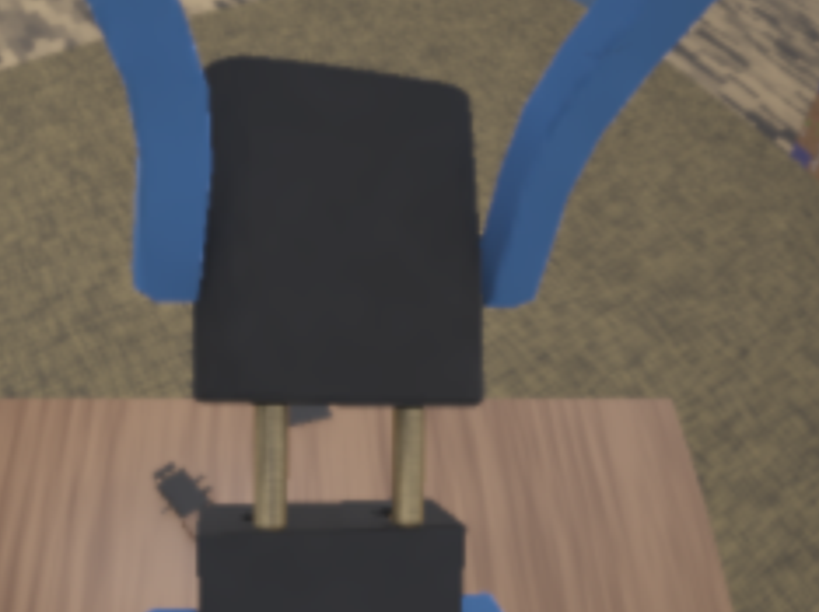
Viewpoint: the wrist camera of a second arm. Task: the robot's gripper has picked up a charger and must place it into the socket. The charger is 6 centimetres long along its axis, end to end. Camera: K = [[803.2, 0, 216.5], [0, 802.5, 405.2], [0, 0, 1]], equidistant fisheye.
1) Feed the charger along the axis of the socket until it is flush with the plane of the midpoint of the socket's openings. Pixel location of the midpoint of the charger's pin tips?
(340, 533)
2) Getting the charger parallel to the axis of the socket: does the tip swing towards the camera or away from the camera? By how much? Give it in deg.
away, 8°
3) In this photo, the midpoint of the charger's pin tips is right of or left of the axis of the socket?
right
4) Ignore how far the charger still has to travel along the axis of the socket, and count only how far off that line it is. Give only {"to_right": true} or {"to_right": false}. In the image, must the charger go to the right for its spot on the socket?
{"to_right": false}
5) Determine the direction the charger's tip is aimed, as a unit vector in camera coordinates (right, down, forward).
[-0.01, 1.00, -0.04]
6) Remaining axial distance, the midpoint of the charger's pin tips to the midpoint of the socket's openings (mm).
0.9 mm
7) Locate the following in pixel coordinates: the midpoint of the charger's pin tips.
(340, 527)
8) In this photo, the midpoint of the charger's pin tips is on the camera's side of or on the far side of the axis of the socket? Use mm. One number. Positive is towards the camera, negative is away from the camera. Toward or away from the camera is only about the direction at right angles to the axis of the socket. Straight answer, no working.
+10.9
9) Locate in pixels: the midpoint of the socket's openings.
(325, 514)
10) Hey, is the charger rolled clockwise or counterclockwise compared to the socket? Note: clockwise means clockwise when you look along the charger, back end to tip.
counterclockwise
